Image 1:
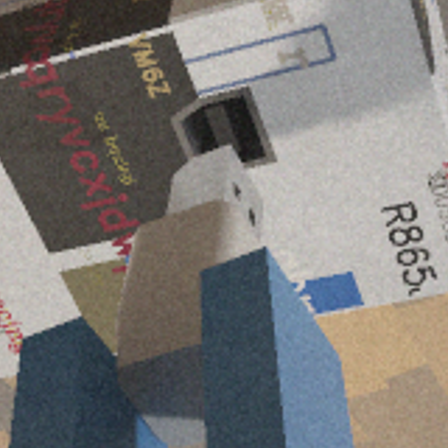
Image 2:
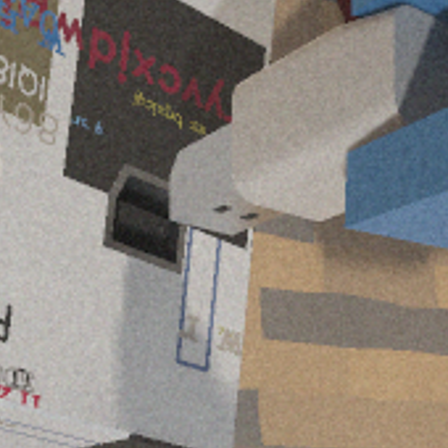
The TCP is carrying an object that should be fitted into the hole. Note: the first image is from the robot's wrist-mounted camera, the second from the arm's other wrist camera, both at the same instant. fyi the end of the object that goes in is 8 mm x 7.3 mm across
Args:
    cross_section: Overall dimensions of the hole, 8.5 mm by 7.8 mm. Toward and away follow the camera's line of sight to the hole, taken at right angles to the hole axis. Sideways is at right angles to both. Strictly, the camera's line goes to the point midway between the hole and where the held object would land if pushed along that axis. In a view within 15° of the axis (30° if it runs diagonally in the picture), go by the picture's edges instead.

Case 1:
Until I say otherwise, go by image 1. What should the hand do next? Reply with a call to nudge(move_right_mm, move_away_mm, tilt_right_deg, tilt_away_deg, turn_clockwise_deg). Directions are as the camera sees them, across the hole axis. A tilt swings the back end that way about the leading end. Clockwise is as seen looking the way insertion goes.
nudge(-0.1, 0.0, 0, 0, 8)
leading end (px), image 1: (216,182)
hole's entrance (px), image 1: (222,134)
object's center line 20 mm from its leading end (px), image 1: (199,311)
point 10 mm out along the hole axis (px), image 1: (214,187)
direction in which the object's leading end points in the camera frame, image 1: [0.11, -0.58, 0.81]
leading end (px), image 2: (199,193)
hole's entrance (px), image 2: (147,217)
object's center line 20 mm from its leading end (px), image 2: (341,125)
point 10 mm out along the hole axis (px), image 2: (205,190)
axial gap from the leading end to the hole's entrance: 9.1 mm
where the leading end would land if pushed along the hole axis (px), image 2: (147,218)
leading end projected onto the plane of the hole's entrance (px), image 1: (222,134)
